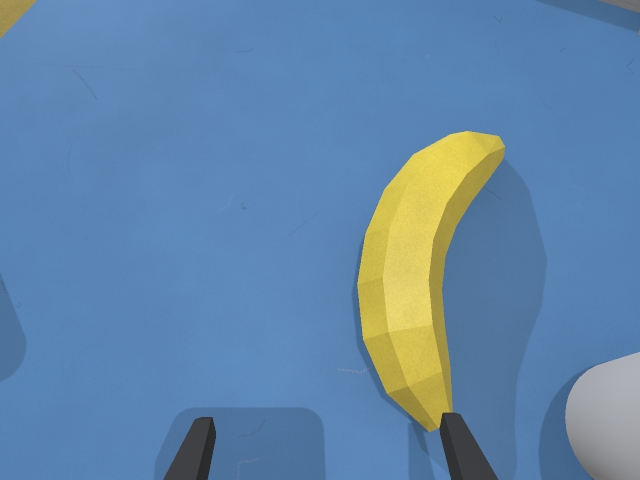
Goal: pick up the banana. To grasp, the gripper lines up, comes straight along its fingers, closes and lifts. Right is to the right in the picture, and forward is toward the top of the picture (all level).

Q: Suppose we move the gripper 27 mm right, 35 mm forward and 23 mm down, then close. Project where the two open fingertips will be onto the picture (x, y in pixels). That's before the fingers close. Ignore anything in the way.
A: (309, 315) and (491, 311)

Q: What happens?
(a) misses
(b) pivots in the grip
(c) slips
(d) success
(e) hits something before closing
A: d

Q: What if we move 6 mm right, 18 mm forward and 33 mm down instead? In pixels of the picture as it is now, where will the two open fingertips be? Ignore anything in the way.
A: (255, 365) and (432, 362)

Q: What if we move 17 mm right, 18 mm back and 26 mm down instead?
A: (279, 476) and (477, 472)

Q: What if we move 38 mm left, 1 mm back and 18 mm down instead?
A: (111, 423) and (311, 420)

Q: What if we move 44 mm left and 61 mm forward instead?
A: (96, 230) and (293, 225)

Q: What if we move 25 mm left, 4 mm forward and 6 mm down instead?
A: (137, 409) and (351, 405)

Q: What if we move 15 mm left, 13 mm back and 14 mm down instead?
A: (174, 464) and (384, 460)
